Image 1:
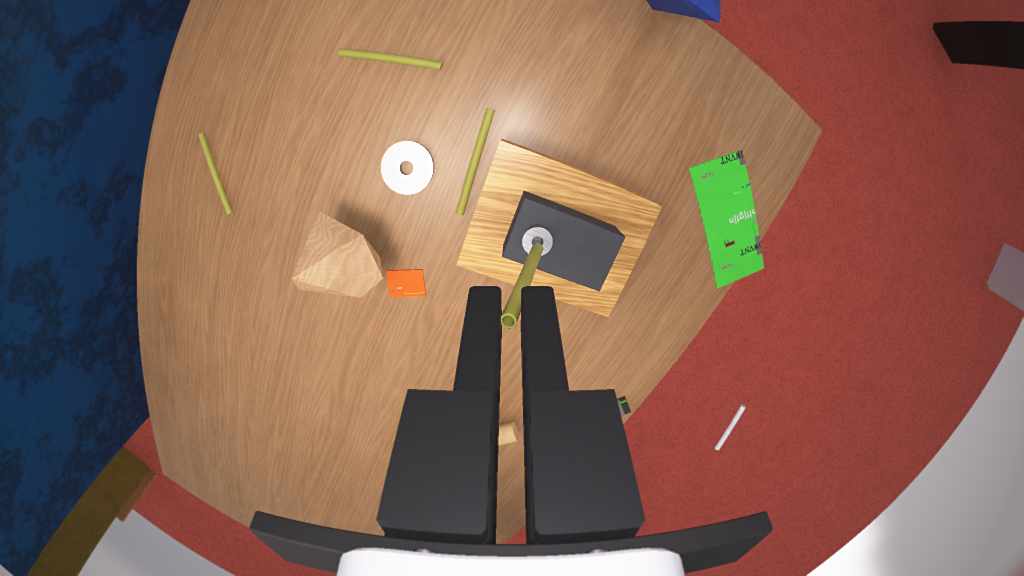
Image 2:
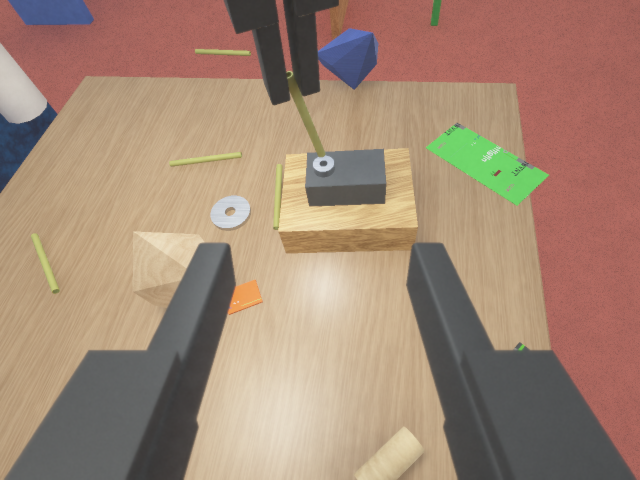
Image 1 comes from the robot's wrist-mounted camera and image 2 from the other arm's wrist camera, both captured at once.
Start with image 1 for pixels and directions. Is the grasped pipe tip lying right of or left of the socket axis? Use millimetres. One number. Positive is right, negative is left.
-0.7
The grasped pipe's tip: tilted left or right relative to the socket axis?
Right
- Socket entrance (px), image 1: (537, 241)
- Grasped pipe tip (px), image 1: (537, 248)
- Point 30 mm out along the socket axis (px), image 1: (540, 258)
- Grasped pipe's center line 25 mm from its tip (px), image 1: (531, 264)
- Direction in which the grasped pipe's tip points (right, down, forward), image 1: [0.19, -0.43, 0.88]
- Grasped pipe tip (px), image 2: (321, 154)
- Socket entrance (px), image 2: (323, 163)
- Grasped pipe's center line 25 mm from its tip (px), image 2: (313, 134)
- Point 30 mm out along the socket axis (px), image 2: (319, 137)
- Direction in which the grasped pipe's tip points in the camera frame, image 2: [0.26, 0.42, 0.87]
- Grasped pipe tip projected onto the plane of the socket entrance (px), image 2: (323, 164)
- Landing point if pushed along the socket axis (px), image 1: (536, 242)
